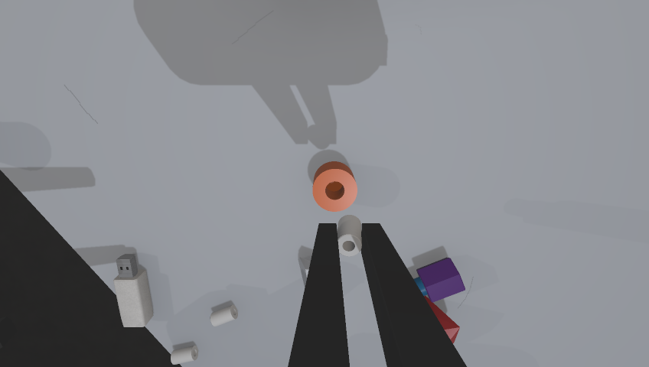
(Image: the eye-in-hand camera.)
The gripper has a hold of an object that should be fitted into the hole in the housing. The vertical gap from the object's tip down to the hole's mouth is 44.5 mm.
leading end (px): [349, 225]
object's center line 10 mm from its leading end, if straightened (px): [351, 236]
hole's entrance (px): [334, 190]
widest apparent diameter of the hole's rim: 19 px
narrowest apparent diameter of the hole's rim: 18 px

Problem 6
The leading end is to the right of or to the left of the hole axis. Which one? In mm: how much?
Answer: 4.1 mm right

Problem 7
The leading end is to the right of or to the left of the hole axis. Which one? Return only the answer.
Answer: right

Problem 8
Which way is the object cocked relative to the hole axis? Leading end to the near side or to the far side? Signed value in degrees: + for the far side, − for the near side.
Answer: -5

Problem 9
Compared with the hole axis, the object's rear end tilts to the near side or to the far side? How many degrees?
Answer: 5° to the far side
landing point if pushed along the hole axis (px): [343, 190]
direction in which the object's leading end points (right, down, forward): [0.09, -0.37, 0.92]
